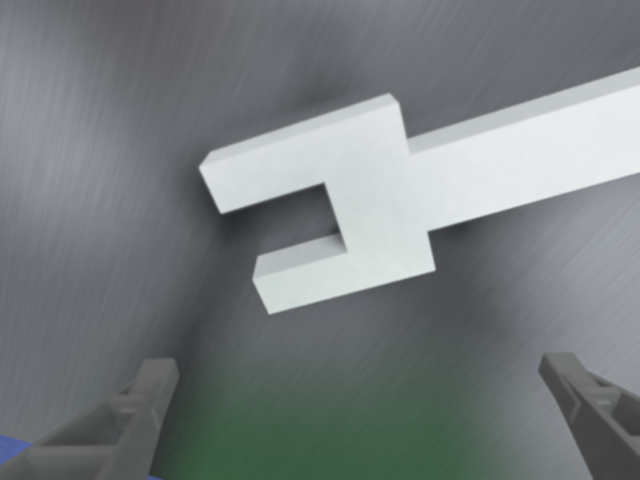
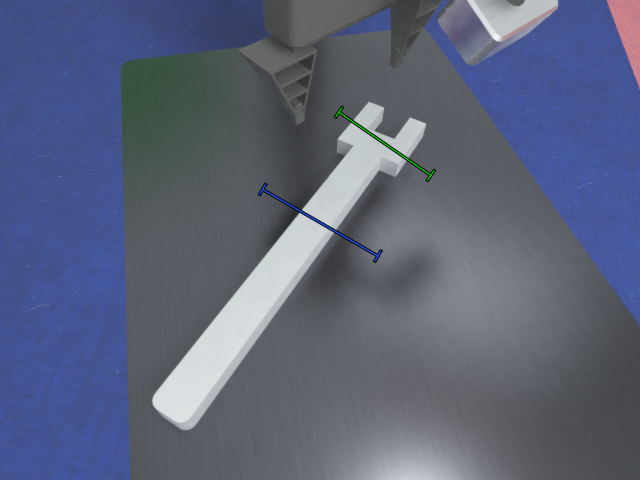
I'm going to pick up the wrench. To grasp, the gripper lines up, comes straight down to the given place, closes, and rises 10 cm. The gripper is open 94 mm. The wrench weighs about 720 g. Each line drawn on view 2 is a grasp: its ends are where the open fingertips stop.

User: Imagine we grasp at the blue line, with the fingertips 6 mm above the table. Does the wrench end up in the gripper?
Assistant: Yes.
